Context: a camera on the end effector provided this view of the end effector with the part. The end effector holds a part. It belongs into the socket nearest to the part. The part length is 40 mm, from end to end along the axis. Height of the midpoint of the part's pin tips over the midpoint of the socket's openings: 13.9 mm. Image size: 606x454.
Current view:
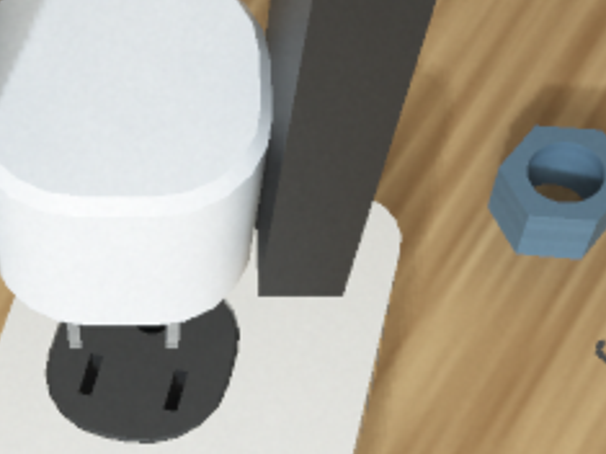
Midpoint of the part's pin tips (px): (124, 293)
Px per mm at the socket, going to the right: 6.9
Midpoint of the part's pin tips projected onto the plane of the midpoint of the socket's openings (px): (134, 352)
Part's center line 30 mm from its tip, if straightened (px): (96, 124)

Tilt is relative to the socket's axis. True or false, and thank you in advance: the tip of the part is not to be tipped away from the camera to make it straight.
True

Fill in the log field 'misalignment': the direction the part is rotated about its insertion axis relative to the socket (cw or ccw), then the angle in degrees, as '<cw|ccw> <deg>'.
ccw 15

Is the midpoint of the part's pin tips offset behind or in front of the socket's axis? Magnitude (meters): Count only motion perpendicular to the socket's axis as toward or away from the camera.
Behind, 0.0002 m

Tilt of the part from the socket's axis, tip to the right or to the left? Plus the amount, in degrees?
Left, 4°

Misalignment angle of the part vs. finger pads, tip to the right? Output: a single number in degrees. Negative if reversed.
0
